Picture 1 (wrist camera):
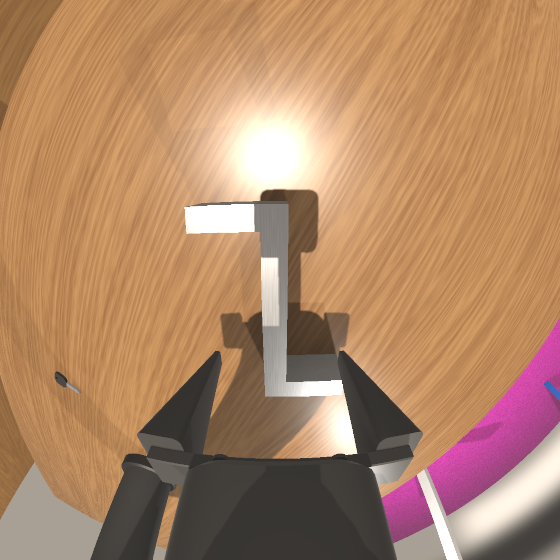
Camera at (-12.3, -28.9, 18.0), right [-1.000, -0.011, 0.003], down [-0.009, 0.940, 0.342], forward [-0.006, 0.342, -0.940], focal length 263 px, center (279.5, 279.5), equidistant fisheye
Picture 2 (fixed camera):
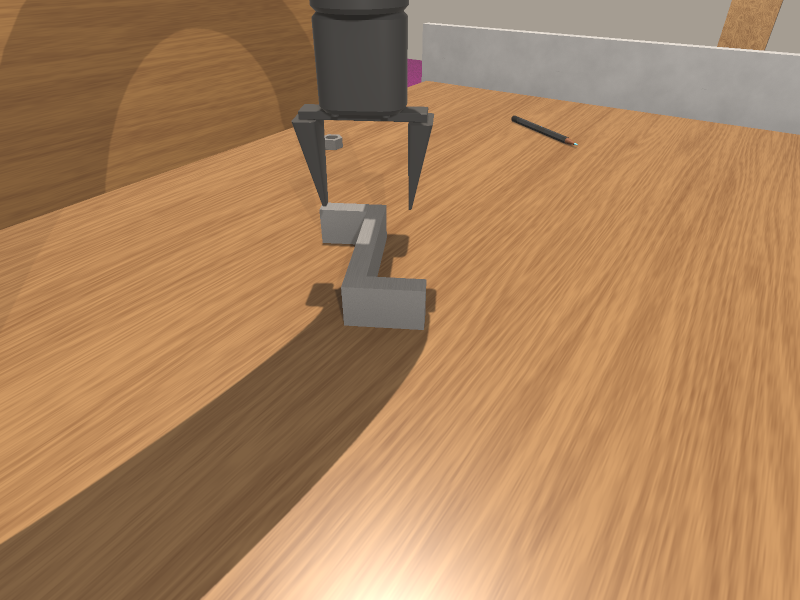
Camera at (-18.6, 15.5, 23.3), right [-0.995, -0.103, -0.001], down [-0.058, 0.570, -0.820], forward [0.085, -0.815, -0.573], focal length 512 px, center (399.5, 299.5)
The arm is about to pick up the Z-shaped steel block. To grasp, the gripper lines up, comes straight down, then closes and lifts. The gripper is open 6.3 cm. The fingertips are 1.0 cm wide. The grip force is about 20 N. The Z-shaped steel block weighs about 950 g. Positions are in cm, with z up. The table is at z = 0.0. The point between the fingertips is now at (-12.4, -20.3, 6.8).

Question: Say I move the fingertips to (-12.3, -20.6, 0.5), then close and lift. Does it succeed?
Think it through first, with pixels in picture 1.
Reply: Open fingertips: (236, 303) and (320, 303)
Their height above the table: 0.5 cm
Way in: clear.
The fingers overlap it by 2.9 cm from their tips.
Width at the pads: 1.5 cm
Once gripped, the pads press on it head-on.
Weight: about 950 g
Center of mass: (275, 306), 0.4 cm horizontally from the middle of where it's gripped
The pads can hold that.
Answer: Yes

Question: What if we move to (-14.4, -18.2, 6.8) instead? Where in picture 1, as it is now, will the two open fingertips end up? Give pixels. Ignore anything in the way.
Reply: (259, 388) and (366, 384)

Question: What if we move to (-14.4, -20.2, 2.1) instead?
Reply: (263, 319) and (352, 318)
